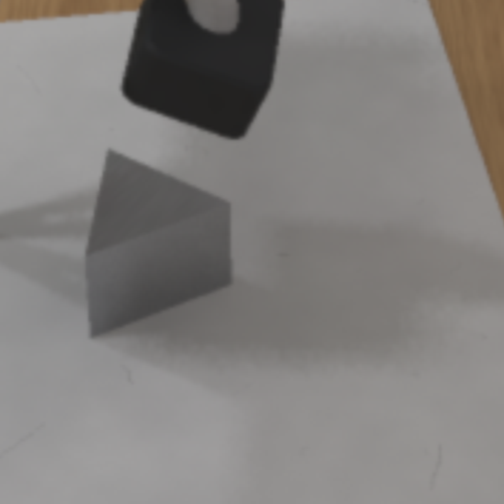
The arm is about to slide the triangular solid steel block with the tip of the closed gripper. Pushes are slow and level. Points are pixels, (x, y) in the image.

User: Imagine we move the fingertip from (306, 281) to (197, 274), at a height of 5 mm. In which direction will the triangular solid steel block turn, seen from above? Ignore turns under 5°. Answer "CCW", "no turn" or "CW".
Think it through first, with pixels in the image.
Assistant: In the image, it goes mostly left.
The center of mass is at (143, 243). Projected to the push's height, it's at (144, 272).
The push's line passes through the center of mass.
Pushing left, through the center of mass, slides it with almost no turn.
Answer: no turn
